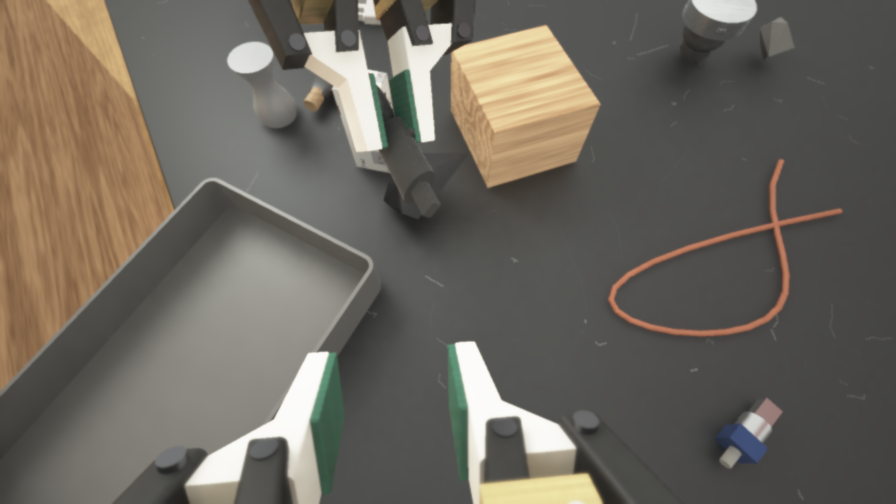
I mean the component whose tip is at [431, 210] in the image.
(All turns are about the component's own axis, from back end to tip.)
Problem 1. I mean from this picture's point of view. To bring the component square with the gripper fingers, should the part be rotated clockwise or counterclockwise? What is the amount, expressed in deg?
Counterclockwise, 32°
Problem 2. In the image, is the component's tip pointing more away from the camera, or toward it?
Toward
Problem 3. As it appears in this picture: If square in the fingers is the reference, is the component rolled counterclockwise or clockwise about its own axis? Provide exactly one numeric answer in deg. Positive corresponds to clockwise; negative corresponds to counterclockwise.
32
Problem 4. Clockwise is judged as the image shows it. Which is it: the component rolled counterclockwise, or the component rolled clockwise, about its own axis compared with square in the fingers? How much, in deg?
Clockwise, 32°
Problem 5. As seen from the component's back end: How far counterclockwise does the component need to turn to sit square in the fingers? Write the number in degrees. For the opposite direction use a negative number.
-32
